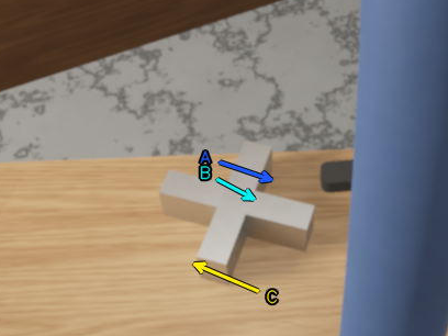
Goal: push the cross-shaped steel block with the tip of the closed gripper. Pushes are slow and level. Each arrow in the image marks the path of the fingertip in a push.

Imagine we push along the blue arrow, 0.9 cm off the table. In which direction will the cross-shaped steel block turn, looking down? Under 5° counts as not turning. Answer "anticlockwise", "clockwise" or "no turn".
clockwise

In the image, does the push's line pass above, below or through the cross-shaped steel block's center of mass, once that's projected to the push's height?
Above it

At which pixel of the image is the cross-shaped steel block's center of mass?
[237, 210]

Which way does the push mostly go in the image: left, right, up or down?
right

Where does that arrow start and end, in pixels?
From [220, 162] to [270, 179]
